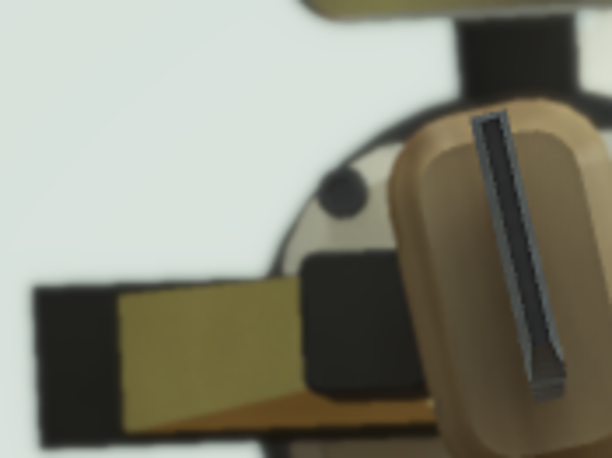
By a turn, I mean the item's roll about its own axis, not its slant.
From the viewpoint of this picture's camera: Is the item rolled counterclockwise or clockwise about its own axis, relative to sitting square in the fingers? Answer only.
Counterclockwise
